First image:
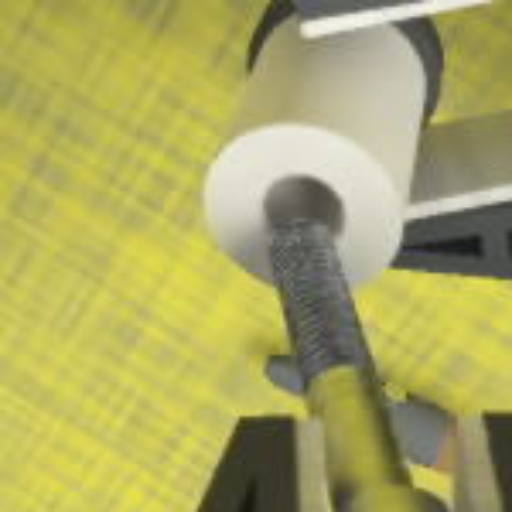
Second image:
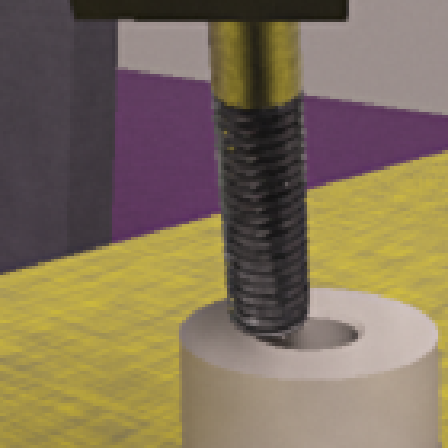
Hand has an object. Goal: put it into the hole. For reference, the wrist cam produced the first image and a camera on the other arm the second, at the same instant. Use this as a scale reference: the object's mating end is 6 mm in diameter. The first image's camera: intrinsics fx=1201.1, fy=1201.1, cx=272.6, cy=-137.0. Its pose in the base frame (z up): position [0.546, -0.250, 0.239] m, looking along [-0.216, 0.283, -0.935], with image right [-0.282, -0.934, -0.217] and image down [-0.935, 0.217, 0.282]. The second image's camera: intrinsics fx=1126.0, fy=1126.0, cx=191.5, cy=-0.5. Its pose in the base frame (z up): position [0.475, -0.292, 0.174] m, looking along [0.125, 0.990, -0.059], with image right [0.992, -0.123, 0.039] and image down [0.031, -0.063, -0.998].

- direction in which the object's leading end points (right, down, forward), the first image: [-0.16, -0.33, 0.93]
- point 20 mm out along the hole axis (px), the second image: x=300, y=45
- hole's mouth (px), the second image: x=307, y=328
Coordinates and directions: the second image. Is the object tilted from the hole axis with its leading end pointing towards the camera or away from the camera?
away
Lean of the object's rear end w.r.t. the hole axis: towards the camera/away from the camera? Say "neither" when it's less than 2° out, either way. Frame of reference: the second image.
towards
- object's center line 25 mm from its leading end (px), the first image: x=364, y=468
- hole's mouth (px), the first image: x=301, y=212
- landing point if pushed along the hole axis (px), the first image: x=302, y=236
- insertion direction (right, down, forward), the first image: [0.20, -0.35, 0.92]
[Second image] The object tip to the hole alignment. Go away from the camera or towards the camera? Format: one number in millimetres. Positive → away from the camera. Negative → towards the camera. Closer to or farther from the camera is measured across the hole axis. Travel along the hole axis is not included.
-0.2
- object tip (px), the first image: x=299, y=244
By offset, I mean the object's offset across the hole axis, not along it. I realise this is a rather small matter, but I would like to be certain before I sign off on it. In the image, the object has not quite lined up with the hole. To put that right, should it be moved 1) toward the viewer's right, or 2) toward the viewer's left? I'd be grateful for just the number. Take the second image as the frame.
1
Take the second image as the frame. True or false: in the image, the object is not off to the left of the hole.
False
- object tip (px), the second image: x=269, y=312
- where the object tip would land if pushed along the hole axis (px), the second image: x=269, y=327
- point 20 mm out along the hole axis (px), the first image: x=252, y=378
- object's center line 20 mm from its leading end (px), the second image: x=255, y=61
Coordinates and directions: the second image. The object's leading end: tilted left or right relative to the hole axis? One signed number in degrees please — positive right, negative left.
+1
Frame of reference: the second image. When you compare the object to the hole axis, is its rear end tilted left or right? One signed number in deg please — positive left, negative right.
+1
